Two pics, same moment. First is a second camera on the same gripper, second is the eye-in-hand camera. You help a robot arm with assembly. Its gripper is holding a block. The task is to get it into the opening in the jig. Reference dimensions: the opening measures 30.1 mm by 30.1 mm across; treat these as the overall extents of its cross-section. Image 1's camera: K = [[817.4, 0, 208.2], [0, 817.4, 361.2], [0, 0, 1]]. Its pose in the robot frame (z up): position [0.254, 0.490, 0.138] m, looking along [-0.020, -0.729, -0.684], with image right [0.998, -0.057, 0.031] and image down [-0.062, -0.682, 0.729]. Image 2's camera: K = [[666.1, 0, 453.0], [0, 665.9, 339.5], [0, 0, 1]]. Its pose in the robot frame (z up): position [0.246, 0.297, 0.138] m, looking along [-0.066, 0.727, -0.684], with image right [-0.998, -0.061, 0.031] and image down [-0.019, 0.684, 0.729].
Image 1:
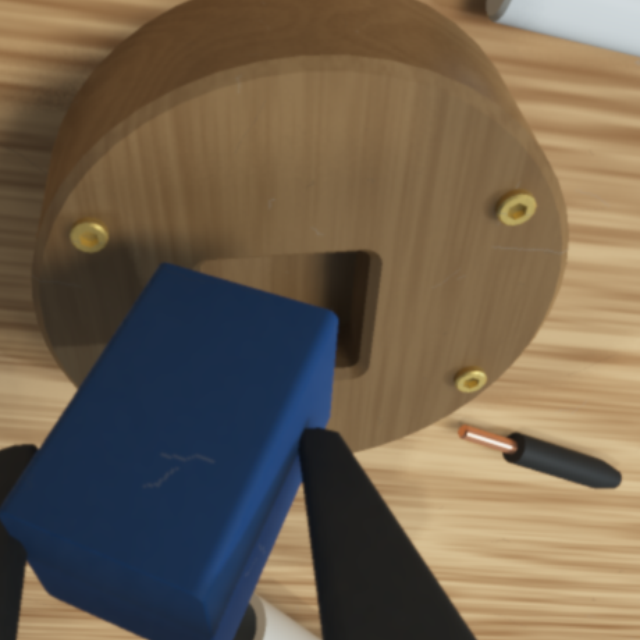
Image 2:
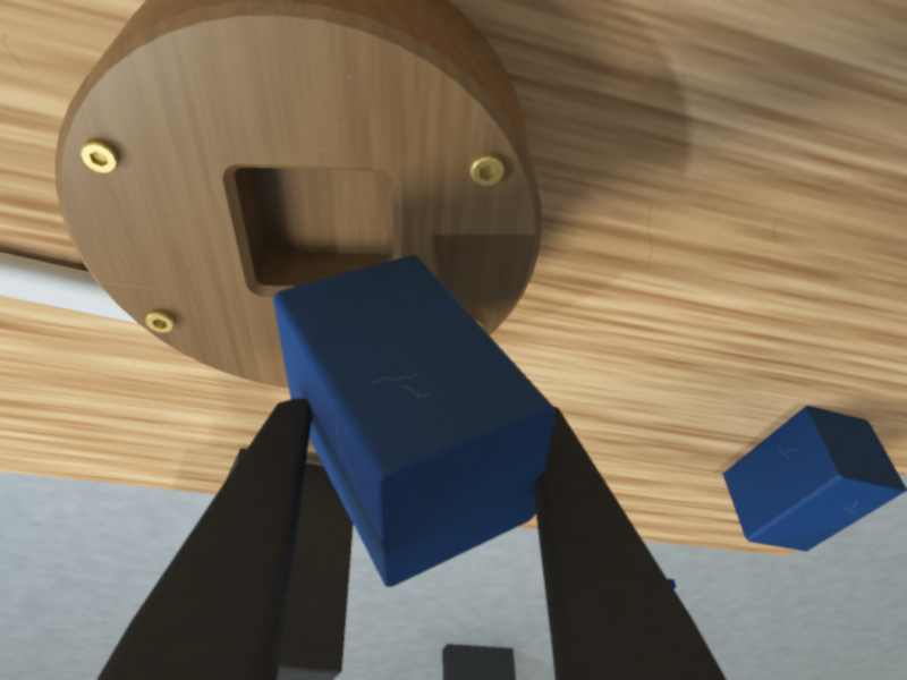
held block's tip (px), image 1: [248, 344]
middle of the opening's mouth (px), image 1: [285, 324]
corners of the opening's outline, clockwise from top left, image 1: [199, 267], [373, 256], [359, 373], [209, 382]
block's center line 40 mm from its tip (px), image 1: [135, 557]
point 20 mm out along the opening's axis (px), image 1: [296, 406]
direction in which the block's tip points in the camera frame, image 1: [0.42, -0.75, 0.52]
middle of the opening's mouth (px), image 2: [318, 238]
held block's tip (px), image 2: [353, 331]
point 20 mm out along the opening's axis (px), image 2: [307, 306]
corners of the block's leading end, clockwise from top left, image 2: [271, 291], [419, 252], [418, 363], [291, 406]
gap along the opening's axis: 15.5 mm
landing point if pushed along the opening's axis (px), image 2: [358, 280]
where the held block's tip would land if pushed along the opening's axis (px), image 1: [243, 281]
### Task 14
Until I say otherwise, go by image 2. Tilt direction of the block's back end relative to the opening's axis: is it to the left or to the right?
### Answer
right
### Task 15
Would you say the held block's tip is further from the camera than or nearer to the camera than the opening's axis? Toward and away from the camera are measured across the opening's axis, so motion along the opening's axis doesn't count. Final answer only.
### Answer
further
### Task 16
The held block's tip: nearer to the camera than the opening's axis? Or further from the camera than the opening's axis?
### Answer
further
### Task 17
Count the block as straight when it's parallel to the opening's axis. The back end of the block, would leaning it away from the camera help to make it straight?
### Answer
Yes
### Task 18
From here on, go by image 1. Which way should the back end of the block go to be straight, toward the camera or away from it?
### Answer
Toward the camera, by 5°.
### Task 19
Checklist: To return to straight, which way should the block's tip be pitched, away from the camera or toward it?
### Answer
The tip should be pitched 5° away from the camera.
